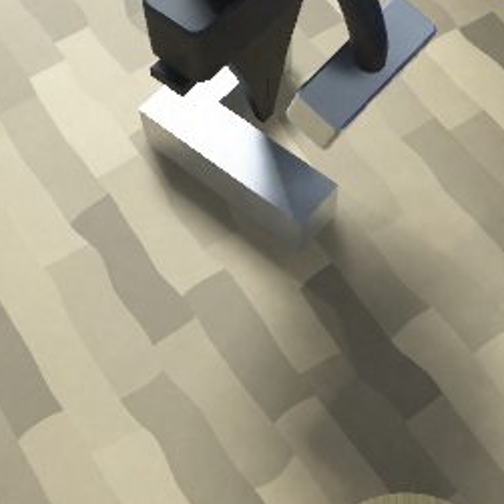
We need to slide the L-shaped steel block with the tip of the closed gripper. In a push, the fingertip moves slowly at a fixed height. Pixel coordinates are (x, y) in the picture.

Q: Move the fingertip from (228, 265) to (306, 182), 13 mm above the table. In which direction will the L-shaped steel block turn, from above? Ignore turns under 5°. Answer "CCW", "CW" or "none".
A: CCW
